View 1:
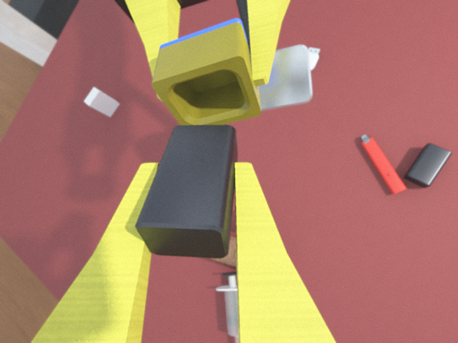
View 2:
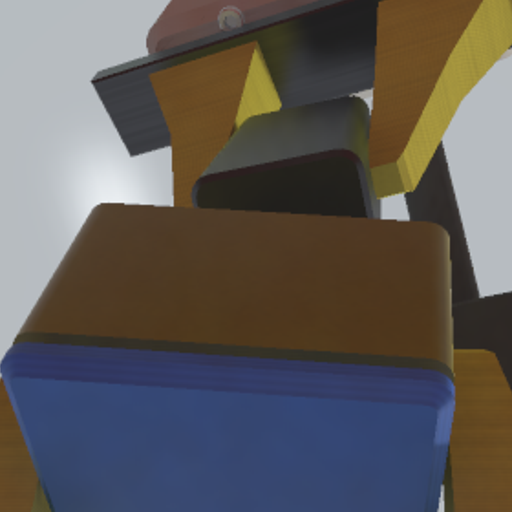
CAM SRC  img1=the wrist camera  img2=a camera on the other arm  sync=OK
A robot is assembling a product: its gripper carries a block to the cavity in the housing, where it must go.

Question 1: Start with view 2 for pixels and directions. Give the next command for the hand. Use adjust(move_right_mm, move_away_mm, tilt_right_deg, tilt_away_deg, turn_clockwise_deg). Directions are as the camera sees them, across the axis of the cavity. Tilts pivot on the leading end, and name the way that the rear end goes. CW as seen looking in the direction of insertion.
adjust(1.3, 0.8, -2, -14, -14)

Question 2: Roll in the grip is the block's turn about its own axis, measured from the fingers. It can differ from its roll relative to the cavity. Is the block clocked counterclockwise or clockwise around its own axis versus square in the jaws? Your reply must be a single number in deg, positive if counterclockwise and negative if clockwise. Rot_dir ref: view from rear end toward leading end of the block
5
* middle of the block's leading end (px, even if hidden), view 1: (206, 142)
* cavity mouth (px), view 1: (209, 100)
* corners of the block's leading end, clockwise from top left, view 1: (174, 125), (233, 125), (236, 157), (183, 157)
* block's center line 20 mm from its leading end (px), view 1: (196, 184)
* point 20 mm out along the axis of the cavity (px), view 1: (208, 140)
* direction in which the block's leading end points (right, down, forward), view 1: [0.09, -0.73, 0.68]
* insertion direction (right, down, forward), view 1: [-0.01, -0.86, 0.51]
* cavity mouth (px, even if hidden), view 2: (273, 333)
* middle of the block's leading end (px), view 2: (286, 228)
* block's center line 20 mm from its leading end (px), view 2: (301, 185)
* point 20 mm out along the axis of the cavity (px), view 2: (295, 234)
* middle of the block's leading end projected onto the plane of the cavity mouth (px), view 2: (262, 324)
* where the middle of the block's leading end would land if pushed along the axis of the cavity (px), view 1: (208, 103)

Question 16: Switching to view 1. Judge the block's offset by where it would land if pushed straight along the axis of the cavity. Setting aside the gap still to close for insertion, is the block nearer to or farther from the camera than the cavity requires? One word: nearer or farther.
farther

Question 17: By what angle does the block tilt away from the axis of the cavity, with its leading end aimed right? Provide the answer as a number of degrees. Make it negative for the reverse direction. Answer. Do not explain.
7
